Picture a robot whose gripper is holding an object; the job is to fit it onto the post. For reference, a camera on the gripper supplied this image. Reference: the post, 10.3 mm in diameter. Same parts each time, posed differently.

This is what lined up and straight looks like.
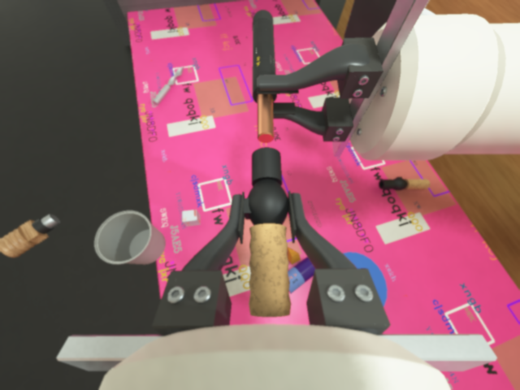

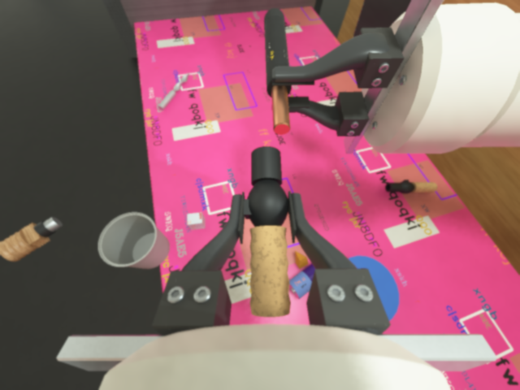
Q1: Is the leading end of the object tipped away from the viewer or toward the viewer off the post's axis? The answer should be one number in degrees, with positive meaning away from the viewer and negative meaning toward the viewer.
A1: -7
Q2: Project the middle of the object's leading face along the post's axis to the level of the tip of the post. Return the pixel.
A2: [265, 133]

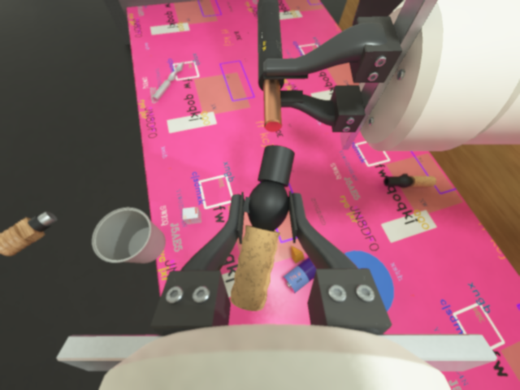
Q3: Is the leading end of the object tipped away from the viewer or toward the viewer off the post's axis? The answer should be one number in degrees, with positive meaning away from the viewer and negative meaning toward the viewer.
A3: -15
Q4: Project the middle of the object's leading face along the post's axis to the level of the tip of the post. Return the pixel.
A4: [278, 129]
